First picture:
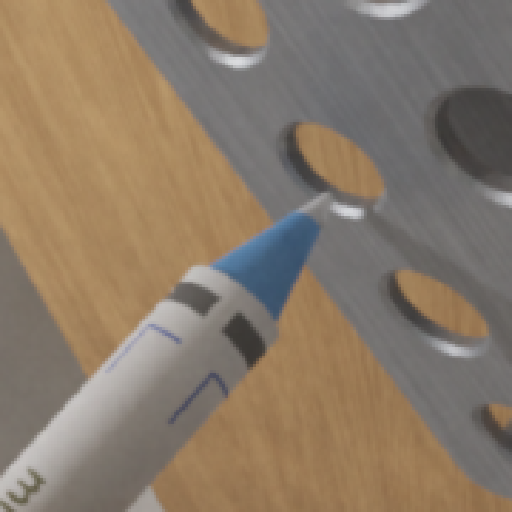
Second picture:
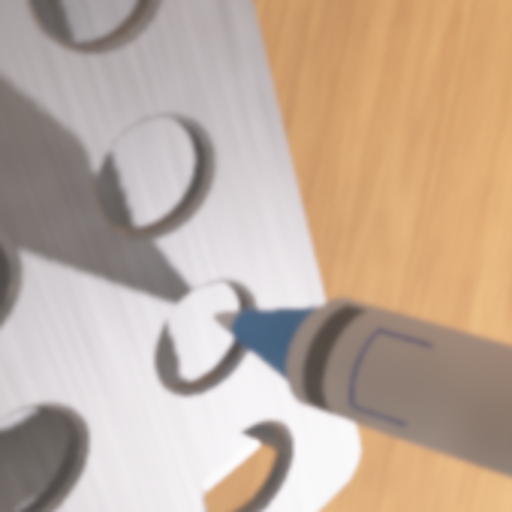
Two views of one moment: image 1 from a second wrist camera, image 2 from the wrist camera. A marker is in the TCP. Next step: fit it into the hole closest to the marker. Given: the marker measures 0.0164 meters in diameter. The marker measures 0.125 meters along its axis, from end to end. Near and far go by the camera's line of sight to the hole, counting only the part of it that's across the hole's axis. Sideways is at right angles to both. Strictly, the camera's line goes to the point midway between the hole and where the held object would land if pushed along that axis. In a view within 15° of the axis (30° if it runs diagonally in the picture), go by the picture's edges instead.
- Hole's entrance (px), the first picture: (328, 171)
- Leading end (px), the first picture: (330, 196)
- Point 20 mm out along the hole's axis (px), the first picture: (244, 258)
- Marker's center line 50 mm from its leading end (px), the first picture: (118, 432)
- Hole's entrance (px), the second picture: (209, 337)
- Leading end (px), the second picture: (217, 316)
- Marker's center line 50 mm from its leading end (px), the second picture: (473, 397)
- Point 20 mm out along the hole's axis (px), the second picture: (300, 376)
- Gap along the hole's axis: 0.15 cm
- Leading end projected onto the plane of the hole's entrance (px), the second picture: (210, 313)
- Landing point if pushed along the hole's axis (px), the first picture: (335, 190)
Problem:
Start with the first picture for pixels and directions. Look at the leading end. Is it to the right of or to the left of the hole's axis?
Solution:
Right
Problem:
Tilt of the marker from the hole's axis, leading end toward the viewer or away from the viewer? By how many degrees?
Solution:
Toward, 2.9°
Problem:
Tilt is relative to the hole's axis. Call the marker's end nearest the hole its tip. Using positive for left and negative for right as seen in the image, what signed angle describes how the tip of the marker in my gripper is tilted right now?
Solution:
1.6°
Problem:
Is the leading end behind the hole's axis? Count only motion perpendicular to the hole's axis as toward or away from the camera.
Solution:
Yes
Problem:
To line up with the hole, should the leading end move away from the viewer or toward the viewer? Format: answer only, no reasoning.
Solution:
Toward
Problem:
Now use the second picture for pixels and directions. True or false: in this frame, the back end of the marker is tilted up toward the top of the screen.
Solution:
True
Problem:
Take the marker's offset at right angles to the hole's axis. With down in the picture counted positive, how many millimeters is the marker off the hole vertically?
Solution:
-3.4 mm
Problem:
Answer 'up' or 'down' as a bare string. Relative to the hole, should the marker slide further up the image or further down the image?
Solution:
down
